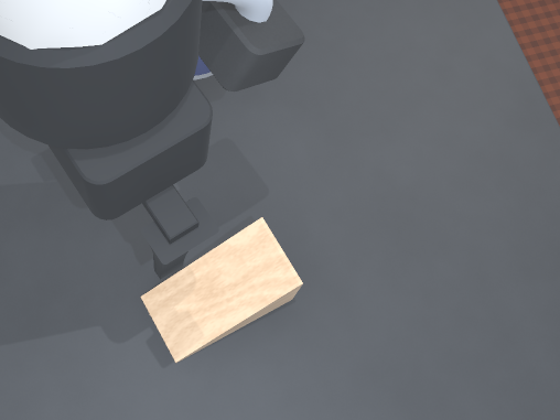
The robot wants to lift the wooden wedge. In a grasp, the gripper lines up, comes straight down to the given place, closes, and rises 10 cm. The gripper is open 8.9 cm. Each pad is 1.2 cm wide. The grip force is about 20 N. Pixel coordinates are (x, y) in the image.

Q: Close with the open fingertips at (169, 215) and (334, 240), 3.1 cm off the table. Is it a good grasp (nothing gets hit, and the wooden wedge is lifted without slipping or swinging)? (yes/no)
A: no
